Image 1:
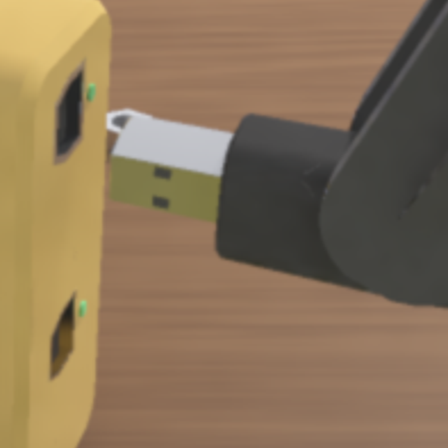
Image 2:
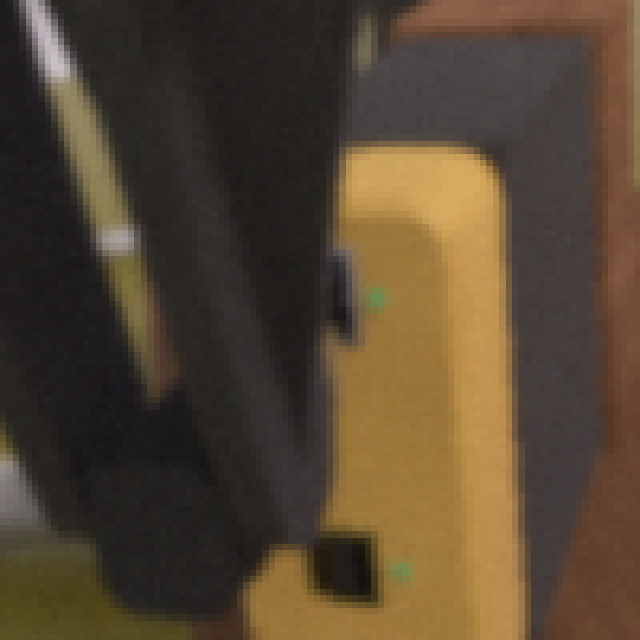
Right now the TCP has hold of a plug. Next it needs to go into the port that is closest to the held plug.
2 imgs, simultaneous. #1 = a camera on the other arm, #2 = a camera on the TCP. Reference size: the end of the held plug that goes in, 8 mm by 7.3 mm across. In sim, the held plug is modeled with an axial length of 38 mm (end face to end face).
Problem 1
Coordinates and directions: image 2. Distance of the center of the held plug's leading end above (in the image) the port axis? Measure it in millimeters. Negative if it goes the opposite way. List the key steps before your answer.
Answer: Leading end at [304, 361], port at [312, 297]
Gap along the axis ≈ 5.7 mm
Pushed straight in, it lands at [321, 340]
Its miss has a component of 43.4 px toward the bottom of the picture
Scale that way ≈ 9.69 px/mm
Offset = 43.4 / 9.69 = 4.5 mm
=> -4.5
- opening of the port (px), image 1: [69, 116]
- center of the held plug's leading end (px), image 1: [119, 161]
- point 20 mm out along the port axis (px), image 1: [256, 153]
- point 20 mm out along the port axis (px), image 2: [245, 373]
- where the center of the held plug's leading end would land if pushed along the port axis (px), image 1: [69, 150]
